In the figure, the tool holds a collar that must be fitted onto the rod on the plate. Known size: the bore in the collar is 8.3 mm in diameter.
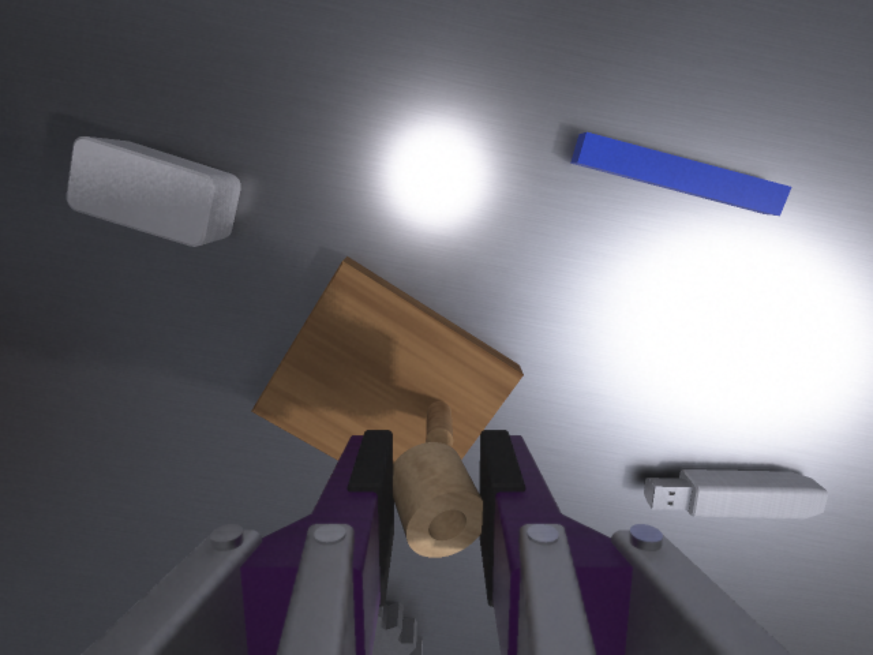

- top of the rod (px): [439, 443]
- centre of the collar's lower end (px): [425, 472]
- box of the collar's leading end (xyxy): [388, 441, 460, 502]
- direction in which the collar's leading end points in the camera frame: [-0.29, -0.42, 0.86]
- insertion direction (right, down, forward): [0.00, -0.27, 0.96]
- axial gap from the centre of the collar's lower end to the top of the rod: 0.0156 m
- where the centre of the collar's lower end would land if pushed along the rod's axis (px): [426, 441]
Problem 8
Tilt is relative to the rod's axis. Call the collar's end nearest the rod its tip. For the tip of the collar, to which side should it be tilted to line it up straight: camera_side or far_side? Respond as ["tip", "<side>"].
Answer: ["tip", "far_side"]
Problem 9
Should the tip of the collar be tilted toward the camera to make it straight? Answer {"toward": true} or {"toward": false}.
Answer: {"toward": false}
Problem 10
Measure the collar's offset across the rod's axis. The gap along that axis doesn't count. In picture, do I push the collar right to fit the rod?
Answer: Yes
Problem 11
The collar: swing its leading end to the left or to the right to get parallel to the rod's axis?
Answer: right
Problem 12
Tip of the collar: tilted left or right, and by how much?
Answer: Left by 17°
